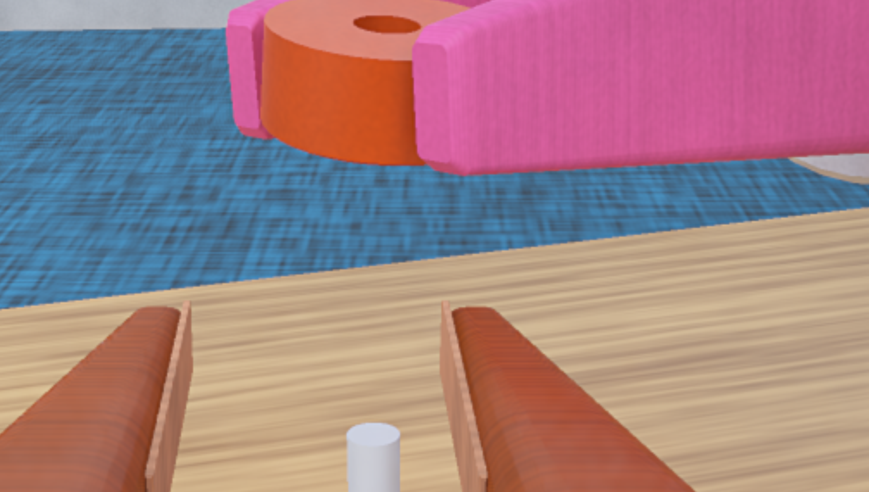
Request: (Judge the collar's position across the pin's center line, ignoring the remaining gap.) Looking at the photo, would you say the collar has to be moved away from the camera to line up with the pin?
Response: Yes
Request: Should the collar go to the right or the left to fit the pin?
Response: It should go to the left.
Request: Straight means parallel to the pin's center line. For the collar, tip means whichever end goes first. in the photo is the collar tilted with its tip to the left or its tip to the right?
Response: left
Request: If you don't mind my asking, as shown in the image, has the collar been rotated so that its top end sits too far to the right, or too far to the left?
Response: Its top end sits 5° too far to the right.
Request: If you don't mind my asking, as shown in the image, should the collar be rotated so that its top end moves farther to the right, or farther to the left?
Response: Its top end should move 5° farther to the left.
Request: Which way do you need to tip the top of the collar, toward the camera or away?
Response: away
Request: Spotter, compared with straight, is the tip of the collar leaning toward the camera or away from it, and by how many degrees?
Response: Away from the camera, 5°
